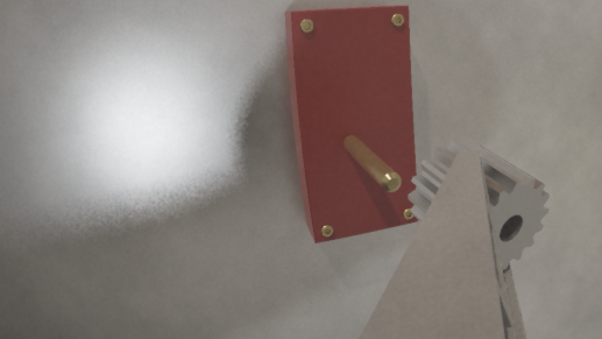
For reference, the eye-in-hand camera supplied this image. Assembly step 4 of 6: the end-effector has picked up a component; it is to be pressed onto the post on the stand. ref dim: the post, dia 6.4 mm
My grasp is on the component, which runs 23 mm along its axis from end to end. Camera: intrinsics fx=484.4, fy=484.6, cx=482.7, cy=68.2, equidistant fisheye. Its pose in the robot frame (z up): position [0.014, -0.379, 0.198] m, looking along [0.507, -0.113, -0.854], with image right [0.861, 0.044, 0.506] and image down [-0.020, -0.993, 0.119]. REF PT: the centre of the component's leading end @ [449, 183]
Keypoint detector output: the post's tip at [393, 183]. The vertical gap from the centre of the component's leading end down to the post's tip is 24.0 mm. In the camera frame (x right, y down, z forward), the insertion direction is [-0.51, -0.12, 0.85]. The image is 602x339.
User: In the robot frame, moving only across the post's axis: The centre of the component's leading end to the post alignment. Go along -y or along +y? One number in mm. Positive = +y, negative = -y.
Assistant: -7.6
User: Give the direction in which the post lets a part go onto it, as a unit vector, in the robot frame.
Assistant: [0.00, 0.00, -1.00]
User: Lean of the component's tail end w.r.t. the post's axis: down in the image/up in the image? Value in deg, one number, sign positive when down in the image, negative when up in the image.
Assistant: +11
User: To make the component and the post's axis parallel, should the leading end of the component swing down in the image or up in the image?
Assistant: down
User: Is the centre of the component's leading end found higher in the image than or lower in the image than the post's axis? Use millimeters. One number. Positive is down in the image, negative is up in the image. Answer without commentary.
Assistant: -7.3
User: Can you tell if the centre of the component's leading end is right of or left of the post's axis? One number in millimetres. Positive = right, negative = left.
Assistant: +7.0
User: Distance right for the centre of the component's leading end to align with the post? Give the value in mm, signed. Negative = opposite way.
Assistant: -7.0
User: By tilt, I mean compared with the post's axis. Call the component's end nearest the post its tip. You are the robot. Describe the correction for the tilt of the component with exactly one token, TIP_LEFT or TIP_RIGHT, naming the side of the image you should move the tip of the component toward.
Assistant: TIP_RIGHT
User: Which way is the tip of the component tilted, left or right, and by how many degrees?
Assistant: Left, 11 degrees
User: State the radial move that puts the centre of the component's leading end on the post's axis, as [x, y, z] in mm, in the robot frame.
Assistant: [-6.7, -7.6, 0.0]
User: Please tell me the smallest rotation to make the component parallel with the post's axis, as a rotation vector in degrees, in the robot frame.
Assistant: [-11, -12, 0]
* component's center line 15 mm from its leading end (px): [487, 211]
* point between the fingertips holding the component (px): [483, 201]
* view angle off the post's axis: 28°
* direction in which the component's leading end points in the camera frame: [-0.65, -0.29, 0.70]
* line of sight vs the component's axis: 49°
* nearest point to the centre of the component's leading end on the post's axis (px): [425, 214]
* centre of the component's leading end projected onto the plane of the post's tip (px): [413, 157]
